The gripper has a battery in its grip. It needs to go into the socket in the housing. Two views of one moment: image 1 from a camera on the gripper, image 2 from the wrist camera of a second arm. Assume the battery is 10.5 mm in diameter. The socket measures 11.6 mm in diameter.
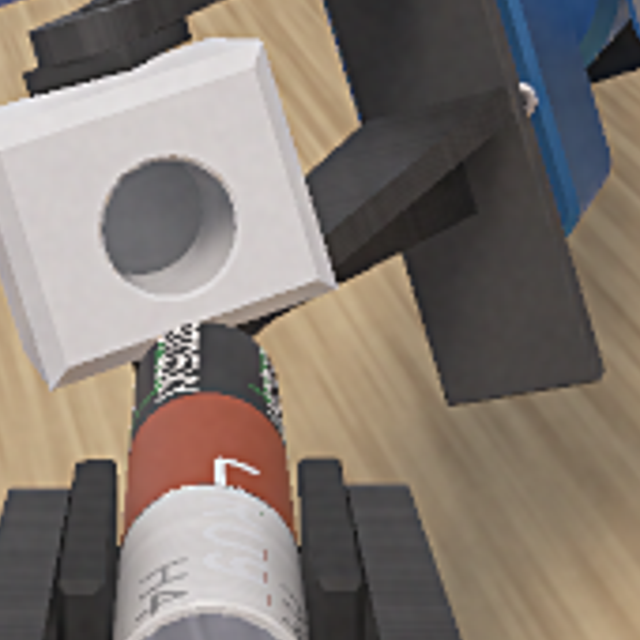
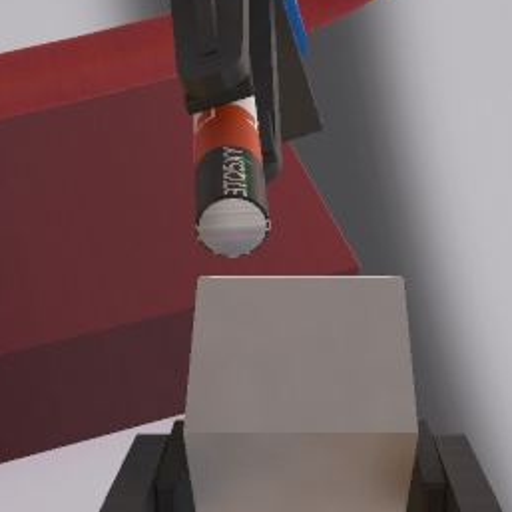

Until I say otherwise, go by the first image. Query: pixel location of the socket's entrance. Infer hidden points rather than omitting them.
(170, 228)
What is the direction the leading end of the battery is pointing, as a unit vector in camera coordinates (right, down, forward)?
[0.03, -0.18, 0.98]
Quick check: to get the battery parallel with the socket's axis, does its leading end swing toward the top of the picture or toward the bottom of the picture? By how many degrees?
Down, 9°
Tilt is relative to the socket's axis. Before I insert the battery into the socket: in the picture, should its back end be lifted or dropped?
Lifted
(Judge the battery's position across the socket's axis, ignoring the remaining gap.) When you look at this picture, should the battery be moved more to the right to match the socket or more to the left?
right
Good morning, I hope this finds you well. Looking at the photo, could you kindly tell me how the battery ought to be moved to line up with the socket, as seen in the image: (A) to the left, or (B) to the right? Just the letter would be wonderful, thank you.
B
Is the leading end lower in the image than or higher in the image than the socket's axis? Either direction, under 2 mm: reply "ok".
Lower
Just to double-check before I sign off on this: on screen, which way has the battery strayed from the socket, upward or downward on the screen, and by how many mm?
Downward, 9.3 mm
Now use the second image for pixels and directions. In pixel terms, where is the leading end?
(232, 227)
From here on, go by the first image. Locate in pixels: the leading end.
(206, 389)
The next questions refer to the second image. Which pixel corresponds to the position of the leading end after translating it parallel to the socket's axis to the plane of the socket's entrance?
(224, 356)
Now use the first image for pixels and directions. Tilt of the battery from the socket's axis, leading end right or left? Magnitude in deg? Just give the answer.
Right, 12°
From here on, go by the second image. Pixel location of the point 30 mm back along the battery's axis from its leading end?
(226, 130)
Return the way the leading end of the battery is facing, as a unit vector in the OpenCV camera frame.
[0.09, 0.53, -0.85]
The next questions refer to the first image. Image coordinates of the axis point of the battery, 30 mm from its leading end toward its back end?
(209, 574)
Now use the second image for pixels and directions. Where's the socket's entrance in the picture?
(290, 334)
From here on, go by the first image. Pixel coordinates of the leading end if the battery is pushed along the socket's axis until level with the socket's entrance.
(150, 338)
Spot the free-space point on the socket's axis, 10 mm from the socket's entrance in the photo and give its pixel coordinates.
(195, 242)
